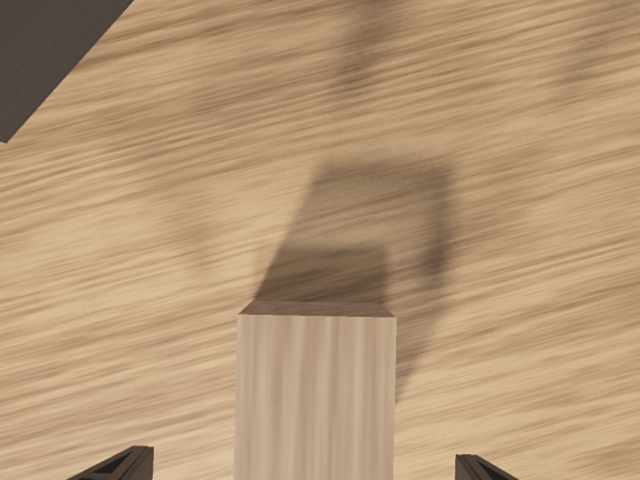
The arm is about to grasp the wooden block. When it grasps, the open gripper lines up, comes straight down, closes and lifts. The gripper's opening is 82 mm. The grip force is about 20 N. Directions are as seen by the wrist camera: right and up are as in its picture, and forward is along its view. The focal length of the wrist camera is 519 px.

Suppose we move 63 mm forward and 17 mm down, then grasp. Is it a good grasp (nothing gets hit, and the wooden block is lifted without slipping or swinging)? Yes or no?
Yes
